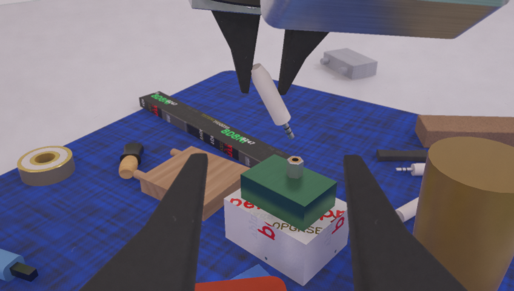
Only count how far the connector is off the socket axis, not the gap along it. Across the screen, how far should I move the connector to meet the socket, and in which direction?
3 mm to the right
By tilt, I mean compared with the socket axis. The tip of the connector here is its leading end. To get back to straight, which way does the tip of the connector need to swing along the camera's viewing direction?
Toward the camera
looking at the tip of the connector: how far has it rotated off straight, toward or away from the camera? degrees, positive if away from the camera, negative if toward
+9°
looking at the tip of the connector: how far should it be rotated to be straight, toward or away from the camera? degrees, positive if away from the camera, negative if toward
-9°
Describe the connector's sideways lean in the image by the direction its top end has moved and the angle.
Left, 24°
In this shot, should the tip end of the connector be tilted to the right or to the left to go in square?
It should be tilted to the left.
